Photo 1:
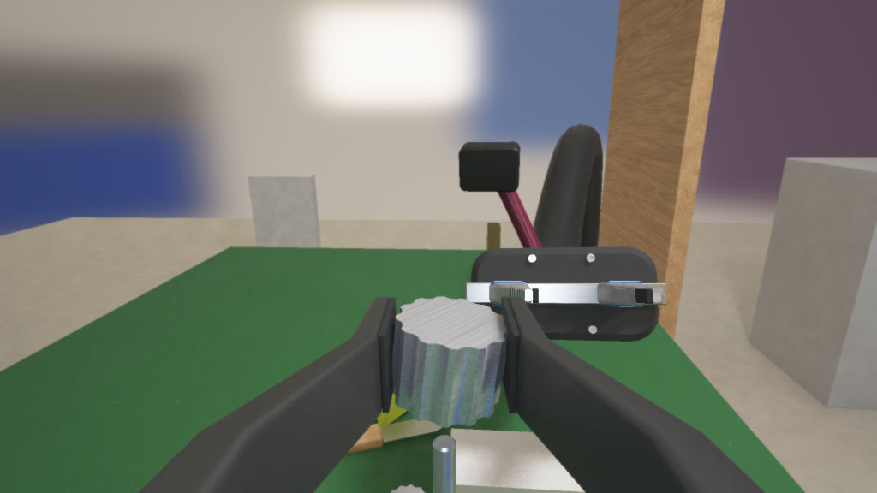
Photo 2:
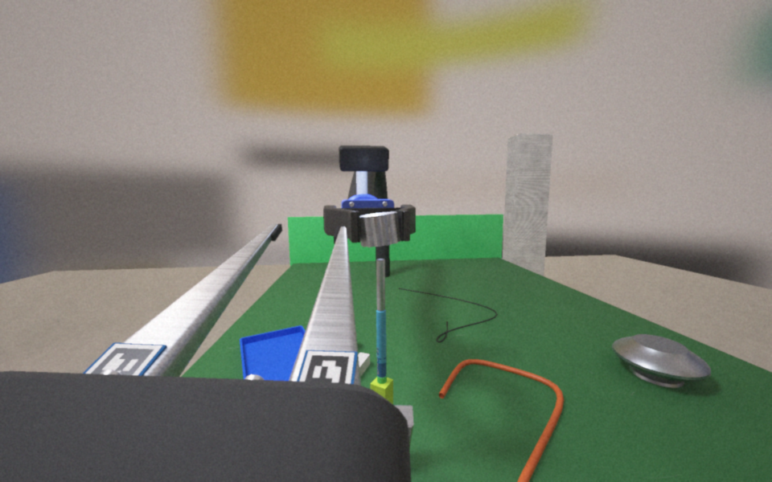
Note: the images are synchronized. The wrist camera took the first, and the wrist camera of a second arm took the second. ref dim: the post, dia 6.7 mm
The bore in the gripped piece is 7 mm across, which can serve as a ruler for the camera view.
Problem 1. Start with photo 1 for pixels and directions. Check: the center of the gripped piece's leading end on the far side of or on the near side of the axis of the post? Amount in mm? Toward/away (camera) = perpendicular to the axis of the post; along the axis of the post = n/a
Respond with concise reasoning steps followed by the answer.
Photo 1: lower end at [444, 390], post at [444, 441]
Photo 2: lower end at [381, 242], post at [380, 259]
Let g be the gap along the axis, d the offset away from photo 1's camera, and s the offset to the right in photo 1
s ≈ 0.1 mm
In photo 1 it looks 13.2 mm out along the axis: 0.77 g + 0.64 d = 13.2
In photo 2 it looks 12.6 mm out along the axis: 0.98 g - 0.2 d - 0.03 s = 12.6
Solving: g = 13.7 mm, d = 4.1 mm
So: 4.1 mm to the far side
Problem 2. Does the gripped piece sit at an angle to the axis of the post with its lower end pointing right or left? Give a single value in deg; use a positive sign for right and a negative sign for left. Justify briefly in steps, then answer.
Lower end at [444, 390]
20 mm back along its center line: [452, 327]
If it were straight, that would be at [443, 326]
The difference has a component of 8.6 px right
At about 3.7 px/mm, that's 8.6 / 3.7 = 2.3 mm
Its back end leans asin(2.3 / 20) = 7° that way, so its lower end points left
So: -7
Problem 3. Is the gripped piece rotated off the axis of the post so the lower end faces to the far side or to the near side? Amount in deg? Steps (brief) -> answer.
Lower end at [444, 390]
20 mm back along its center line: [452, 327]
If it were straight, that would be at [443, 326]
The difference has a component of 0.4 px to the near side
At about 1.67 px/mm, that's 0.4 / 1.67 = 0.2 mm
Its back end leans asin(0.2 / 20) = 1° that way, so its lower end points to the far side
So: 1° to the far side
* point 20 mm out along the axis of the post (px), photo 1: [443, 379]
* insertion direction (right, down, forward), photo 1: [0.01, 0.96, 0.28]
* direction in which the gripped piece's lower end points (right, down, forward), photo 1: [-0.10, 0.95, 0.29]
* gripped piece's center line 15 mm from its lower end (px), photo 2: [378, 223]
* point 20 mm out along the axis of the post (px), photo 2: [380, 234]
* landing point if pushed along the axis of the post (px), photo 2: [381, 260]
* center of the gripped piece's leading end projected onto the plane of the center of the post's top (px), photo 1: [444, 431]
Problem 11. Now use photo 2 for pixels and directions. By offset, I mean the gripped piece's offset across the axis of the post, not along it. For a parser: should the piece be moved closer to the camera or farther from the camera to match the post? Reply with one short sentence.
It should be moved farther from the camera.
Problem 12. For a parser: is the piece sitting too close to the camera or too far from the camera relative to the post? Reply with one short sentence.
It is too close to the camera.
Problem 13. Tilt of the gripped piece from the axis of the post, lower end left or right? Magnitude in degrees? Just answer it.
7° right
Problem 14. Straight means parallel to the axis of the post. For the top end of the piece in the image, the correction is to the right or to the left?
right
